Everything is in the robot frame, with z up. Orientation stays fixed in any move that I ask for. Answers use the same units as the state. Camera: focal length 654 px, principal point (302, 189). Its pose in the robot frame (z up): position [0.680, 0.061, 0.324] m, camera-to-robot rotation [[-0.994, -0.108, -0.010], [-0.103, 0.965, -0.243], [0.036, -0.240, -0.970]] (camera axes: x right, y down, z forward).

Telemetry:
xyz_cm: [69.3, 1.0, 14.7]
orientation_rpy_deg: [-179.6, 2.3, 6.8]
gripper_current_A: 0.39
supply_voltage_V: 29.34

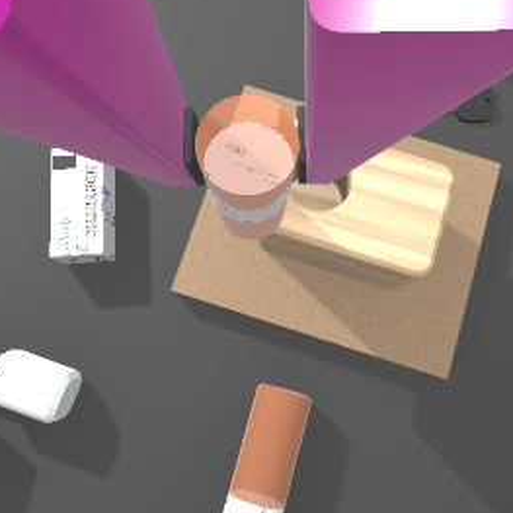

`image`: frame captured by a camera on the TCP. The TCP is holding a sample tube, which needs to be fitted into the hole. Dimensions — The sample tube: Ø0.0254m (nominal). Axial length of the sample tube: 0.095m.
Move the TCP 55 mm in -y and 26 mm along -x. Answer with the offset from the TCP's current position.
[-2.6, -5.5, 0.0]
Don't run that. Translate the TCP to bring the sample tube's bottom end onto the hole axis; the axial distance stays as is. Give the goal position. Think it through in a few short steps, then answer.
Now at [69.3, 1.0, 14.7]
Move by [-2.5, -1.5, 0.0]
x: 69.3 - 2.5 = 66.8
y: 1.0 - 1.5 = -0.5
z: 14.7 + 0.0 = 14.7
=> [66.8, -0.5, 14.7]
